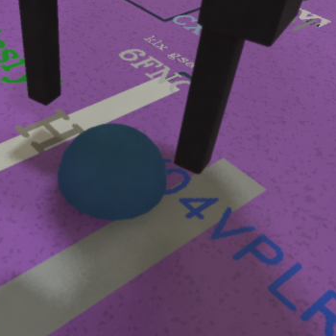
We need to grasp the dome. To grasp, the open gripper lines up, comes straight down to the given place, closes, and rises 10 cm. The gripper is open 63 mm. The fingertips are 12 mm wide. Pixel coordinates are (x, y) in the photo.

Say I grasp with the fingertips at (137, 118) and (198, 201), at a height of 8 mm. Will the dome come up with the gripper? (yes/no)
no
